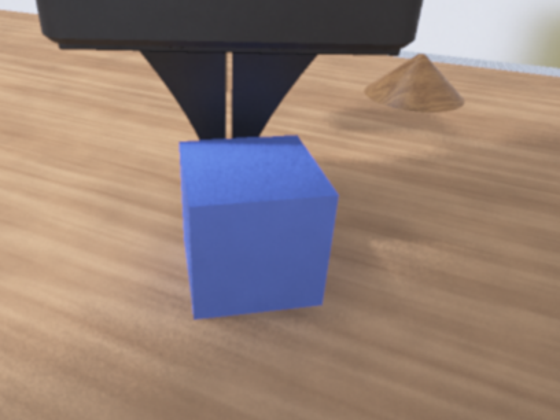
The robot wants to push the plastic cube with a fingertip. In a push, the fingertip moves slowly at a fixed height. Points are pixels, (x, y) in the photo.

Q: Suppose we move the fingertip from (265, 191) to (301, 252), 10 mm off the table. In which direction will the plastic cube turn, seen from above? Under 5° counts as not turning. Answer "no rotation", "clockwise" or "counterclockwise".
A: clockwise
